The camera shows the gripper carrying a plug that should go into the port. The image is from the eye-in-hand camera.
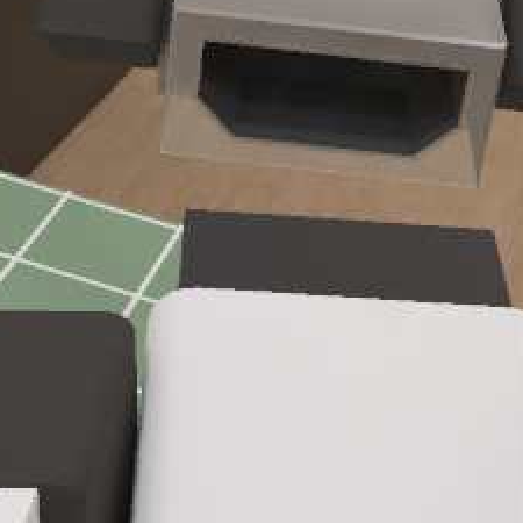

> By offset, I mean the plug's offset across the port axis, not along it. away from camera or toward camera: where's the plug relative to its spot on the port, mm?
away from camera, 1.5 mm
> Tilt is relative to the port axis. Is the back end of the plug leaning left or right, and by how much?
Right, 3°
